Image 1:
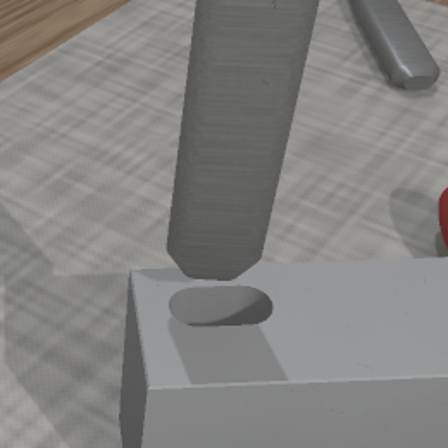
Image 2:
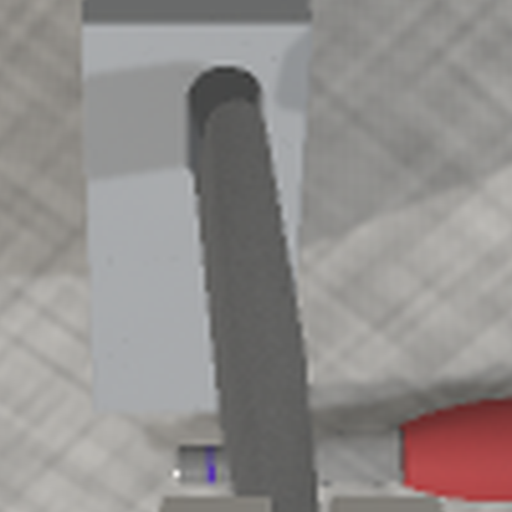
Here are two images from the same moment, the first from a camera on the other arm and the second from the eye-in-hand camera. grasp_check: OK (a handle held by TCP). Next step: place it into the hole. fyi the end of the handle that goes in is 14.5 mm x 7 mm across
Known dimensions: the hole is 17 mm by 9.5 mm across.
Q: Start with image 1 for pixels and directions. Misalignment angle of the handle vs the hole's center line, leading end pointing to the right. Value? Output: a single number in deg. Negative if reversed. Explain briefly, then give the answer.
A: Leading end at (210, 271)
30 mm back along its center line: (242, 85)
If it were straight, that would be at (240, 90)
The difference has a component of 1.4 px to the right
At about 7.84 px/mm, that's 1.4 / 7.84 = 0.2 mm
Its rear end leans asin(0.2 / 30) = 0° that way
So: 0

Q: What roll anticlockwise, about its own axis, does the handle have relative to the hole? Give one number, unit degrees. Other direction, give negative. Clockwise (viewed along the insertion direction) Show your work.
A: Across its leading end, its midline runs from (182, 269) to (238, 273)
Matched to the hole, that would run from (182, 272) to (237, 270)
So it's rolled about 9° clockwise
So: -9

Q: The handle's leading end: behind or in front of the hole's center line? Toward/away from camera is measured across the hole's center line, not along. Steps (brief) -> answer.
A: Image 1: leading end at (210, 271), hole at (220, 305)
Image 2: leading end at (227, 138), hole at (224, 129)
Let g be the gap along the axis, d the offset away from image 1's camera, and s the offset to the right in image 1
s ≈ -2.6 mm
In image 1 it looks 5.0 mm out along the axis: 0.75 g + 0.66 d + 0.01 s = 5.0
In image 2 it looks 0.3 mm across the axis (right is positive): 0.94 d - 0.35 s = 0.3
Solving: g = 7.3 mm, d = -0.6 mm
So: In front

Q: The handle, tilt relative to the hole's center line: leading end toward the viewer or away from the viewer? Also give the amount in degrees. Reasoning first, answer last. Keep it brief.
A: If it were straight, the handle would be seen about 51° from end-on
It's seen about 53° from end-on
Its rear end leans 53 - 51 = 2° away from the viewer, so its leading end points toward the viewer
So: Toward, 2°

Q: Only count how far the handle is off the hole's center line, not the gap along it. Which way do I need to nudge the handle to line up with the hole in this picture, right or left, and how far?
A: Right, 2.6 mm

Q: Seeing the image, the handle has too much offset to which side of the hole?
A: The left
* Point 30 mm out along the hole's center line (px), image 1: (251, 140)
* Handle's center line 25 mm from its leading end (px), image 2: (243, 253)
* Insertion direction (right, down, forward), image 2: [0.00, -0.63, 0.78]
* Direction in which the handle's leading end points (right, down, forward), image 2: [-0.04, -0.64, 0.76]
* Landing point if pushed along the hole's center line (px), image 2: (225, 109)
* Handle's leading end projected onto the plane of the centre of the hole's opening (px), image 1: (204, 305)

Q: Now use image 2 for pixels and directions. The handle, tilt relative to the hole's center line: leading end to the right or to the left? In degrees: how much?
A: Left, 2°

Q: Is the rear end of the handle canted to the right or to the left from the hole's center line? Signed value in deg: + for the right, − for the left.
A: 2
